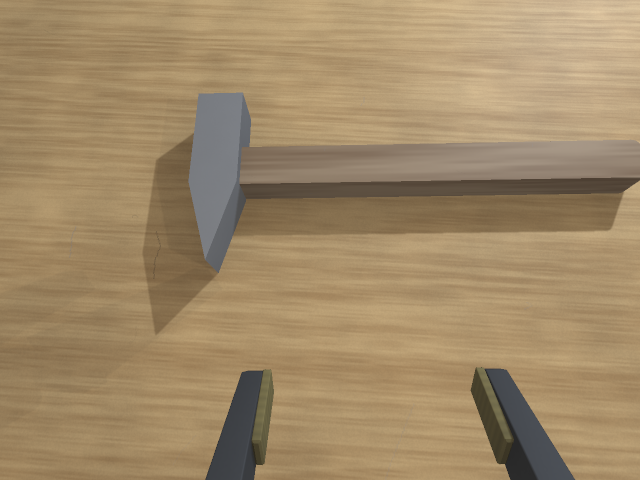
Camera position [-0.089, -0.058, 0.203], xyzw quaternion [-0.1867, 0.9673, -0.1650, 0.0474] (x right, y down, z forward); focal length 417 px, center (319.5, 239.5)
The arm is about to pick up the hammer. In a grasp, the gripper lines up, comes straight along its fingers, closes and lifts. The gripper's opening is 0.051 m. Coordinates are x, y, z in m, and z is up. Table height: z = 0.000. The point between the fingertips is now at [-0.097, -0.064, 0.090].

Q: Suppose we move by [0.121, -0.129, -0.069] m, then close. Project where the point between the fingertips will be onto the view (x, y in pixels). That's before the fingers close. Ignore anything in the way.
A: [233, 65]

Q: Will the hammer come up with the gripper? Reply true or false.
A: false

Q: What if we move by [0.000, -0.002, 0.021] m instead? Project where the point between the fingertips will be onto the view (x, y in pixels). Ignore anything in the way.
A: [383, 367]

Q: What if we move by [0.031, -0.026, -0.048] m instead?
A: [309, 287]

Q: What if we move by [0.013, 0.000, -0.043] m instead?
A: [326, 366]

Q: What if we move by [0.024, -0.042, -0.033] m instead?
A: [342, 244]
